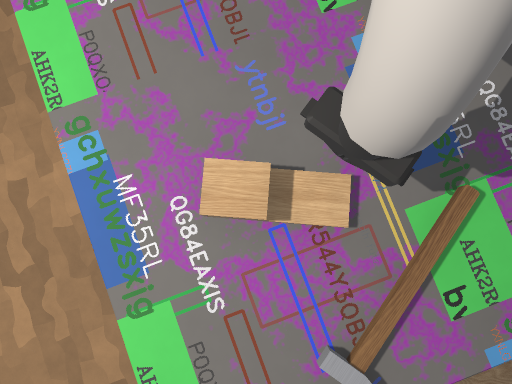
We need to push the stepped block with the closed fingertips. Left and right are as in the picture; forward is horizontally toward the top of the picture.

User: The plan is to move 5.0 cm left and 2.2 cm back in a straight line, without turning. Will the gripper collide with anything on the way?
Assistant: Yes.
